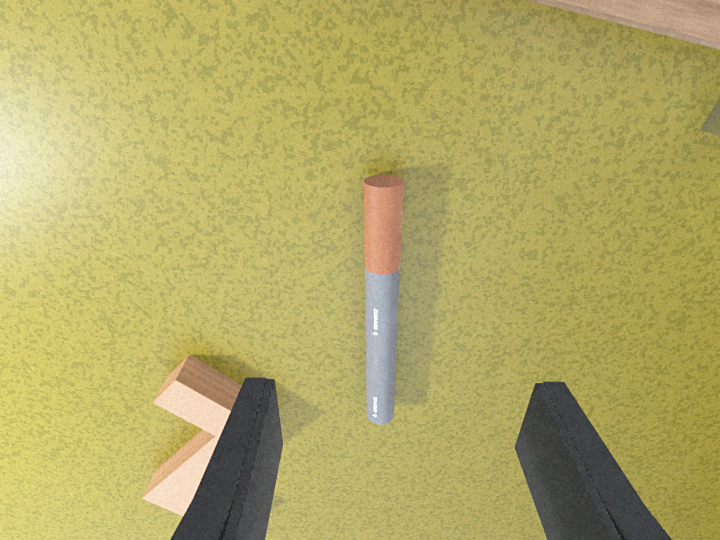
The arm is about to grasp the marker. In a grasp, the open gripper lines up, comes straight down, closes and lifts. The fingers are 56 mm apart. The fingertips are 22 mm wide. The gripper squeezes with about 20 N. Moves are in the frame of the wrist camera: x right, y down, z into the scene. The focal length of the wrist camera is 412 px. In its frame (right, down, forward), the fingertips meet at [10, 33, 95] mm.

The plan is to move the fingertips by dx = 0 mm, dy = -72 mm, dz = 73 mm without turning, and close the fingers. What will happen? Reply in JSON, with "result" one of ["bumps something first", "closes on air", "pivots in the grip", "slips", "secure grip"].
{"result": "secure grip"}

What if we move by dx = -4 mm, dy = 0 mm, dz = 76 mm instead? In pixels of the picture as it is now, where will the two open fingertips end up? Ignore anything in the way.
[305, 349] and [441, 350]

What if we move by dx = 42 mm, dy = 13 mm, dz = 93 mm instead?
[411, 370] and [535, 372]

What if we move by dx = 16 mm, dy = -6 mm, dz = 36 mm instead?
[352, 354] and [528, 357]

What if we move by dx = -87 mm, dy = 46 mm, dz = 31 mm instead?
[14, 528] and [197, 531]

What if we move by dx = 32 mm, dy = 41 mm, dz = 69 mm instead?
[394, 456] and [535, 458]

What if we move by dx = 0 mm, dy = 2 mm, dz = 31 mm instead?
[299, 385] and [483, 387]

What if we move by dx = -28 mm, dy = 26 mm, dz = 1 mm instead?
[160, 524] and [402, 528]

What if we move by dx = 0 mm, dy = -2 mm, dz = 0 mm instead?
[279, 404] and [523, 408]
